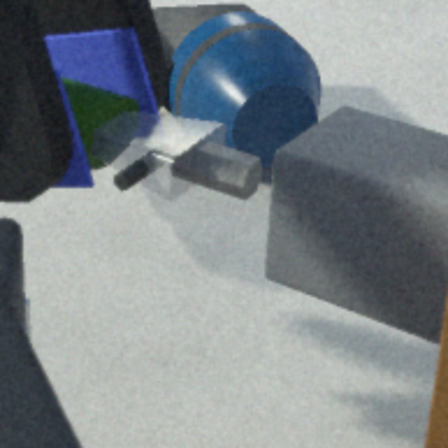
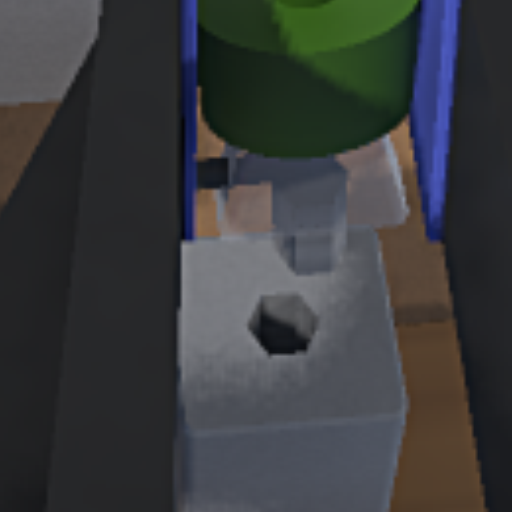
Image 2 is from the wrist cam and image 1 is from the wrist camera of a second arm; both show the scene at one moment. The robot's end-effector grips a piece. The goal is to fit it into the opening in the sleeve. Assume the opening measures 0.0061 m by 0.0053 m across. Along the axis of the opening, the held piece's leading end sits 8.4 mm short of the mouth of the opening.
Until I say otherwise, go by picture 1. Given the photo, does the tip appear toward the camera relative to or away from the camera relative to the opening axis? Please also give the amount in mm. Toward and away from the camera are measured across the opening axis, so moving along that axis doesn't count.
away, 2.9 mm
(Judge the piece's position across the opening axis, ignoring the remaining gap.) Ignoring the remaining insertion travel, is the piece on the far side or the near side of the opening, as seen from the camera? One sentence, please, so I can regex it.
It is on the far side.
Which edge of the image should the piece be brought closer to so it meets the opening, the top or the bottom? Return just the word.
top
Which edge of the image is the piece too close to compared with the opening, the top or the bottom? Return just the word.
bottom
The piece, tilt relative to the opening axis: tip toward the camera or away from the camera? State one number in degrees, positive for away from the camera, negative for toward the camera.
3
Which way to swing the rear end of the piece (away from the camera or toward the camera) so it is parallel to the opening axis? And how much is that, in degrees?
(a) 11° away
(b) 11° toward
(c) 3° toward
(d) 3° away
d
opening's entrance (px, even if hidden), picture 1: [304, 189]
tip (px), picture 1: [253, 179]
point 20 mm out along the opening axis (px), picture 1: [169, 144]
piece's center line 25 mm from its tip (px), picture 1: [92, 127]
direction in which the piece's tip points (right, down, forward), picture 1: [0.86, 0.25, -0.45]
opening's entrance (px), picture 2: [283, 323]
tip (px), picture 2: [310, 246]
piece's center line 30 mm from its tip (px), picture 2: [306, 34]
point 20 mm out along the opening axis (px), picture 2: [292, 196]
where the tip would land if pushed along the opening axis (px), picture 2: [305, 297]
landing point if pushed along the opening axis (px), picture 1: [310, 198]
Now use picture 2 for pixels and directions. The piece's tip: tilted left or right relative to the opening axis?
right
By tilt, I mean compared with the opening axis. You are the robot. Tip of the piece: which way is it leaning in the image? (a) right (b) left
a
